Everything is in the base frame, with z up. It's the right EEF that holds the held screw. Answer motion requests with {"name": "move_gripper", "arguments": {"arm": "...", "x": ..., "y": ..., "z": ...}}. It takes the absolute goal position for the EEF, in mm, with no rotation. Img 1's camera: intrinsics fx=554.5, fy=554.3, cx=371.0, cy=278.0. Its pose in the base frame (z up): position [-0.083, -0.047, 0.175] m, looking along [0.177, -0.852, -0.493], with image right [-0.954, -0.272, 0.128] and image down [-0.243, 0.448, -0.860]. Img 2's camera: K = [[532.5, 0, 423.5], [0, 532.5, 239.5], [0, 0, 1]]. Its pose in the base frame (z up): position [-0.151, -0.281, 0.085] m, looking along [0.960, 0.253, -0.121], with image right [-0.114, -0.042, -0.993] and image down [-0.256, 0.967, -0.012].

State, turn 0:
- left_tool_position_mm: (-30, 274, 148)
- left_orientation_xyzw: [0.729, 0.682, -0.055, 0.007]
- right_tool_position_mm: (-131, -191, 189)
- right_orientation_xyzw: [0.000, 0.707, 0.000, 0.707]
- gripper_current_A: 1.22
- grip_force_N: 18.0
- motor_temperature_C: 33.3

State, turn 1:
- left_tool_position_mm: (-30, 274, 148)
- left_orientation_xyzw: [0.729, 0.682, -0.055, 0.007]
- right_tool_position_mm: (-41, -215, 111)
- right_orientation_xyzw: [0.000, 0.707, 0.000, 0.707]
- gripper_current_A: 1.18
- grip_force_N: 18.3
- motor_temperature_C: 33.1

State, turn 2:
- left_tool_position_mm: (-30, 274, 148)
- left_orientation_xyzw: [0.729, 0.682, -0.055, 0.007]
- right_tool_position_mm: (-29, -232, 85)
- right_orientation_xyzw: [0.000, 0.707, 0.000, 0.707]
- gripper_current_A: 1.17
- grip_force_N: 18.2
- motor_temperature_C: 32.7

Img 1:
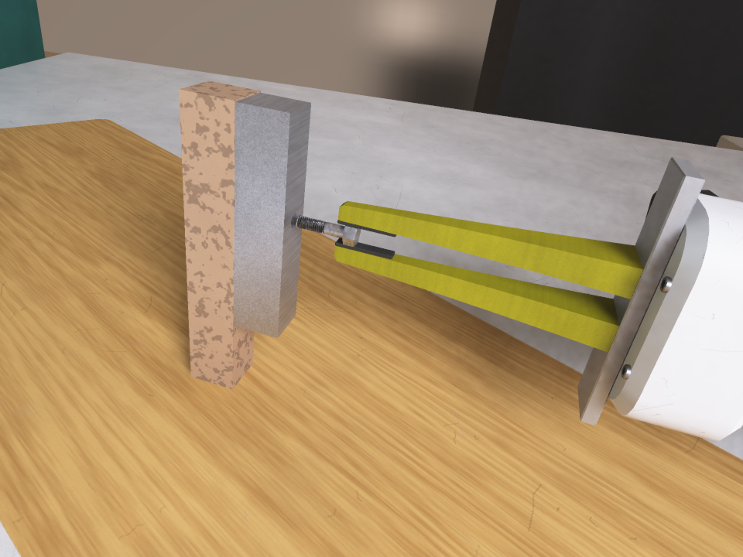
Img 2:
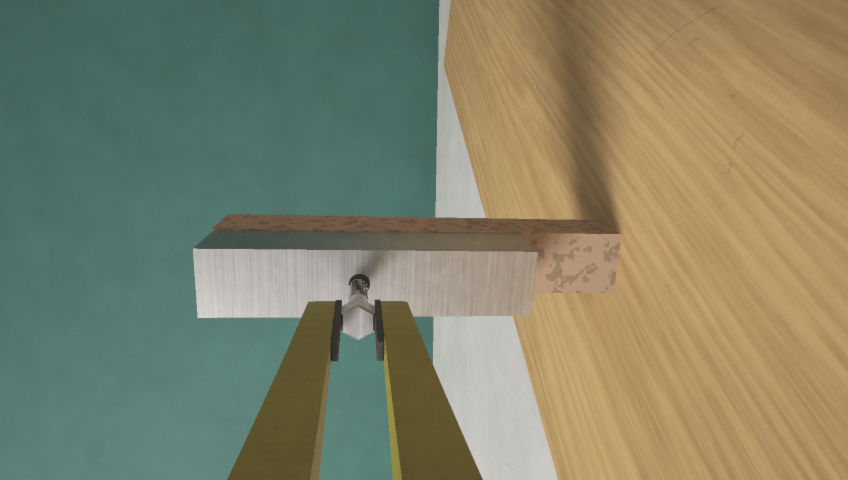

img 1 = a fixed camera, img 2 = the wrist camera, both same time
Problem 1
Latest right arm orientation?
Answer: [0.000, 0.707, 0.000, 0.707]
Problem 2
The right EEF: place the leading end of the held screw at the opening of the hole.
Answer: {"name": "move_gripper", "arguments": {"arm": "right", "x": -27, "y": -232, "z": 85}}
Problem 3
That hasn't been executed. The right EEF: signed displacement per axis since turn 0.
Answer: (102, -41, -104)
